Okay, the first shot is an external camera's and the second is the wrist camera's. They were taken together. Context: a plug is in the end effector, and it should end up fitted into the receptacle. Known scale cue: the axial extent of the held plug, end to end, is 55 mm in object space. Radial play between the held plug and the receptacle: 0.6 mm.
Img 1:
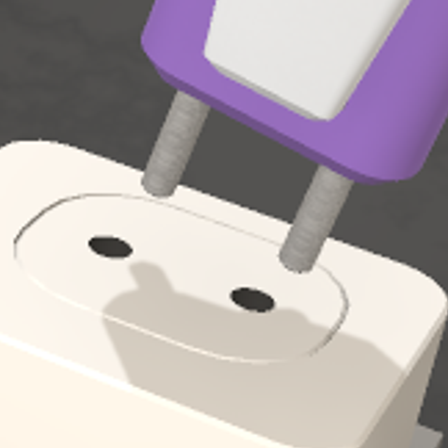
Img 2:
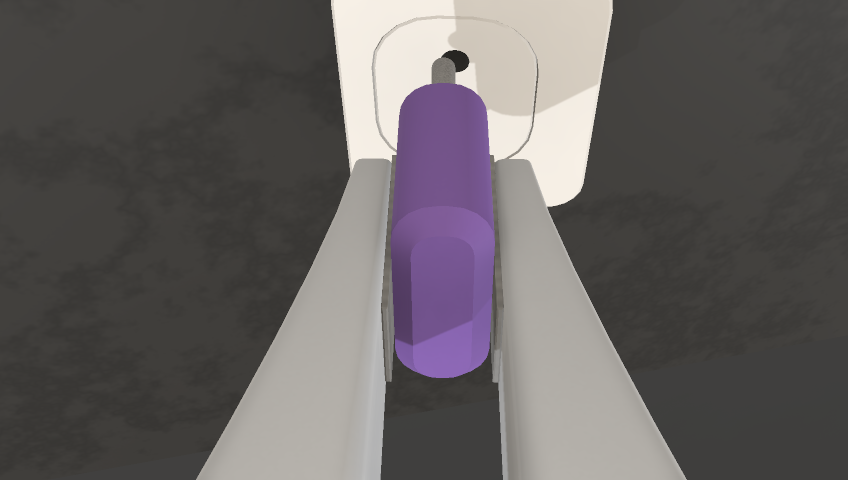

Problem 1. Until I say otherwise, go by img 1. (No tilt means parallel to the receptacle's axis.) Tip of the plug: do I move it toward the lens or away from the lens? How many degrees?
Toward the lens, 6°
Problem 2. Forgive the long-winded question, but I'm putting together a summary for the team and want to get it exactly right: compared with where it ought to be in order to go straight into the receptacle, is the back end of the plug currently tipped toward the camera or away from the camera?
Toward
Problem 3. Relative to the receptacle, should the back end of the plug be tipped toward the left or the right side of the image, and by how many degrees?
Toward the left side, 9 degrees
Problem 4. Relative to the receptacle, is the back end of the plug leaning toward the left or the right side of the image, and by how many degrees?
Toward the right side, 9 degrees
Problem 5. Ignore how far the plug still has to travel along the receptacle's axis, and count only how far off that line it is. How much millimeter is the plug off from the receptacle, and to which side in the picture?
3.9 mm to the right
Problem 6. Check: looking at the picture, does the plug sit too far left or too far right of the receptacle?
Too far right
